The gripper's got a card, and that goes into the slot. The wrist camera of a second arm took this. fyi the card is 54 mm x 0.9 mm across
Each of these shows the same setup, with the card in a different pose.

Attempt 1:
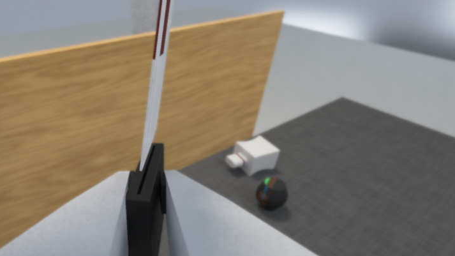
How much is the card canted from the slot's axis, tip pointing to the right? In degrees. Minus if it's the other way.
-8

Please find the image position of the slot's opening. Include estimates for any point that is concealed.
[147, 165]

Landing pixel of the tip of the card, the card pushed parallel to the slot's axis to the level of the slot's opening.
[149, 158]

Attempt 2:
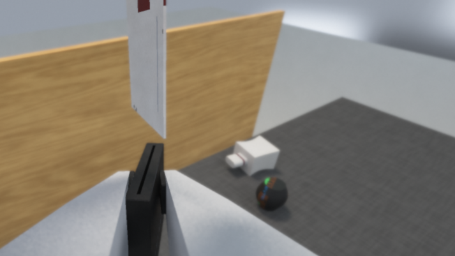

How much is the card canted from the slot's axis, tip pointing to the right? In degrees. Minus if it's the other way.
0

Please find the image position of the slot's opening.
[147, 165]

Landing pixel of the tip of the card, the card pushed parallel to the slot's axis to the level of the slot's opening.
[147, 162]
